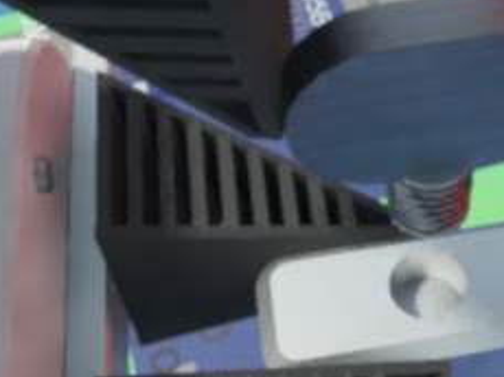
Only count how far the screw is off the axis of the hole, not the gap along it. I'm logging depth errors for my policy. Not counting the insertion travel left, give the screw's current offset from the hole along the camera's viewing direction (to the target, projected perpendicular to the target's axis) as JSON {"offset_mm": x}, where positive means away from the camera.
{"offset_mm": -2}
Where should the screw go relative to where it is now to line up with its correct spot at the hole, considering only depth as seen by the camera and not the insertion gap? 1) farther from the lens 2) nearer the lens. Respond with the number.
1
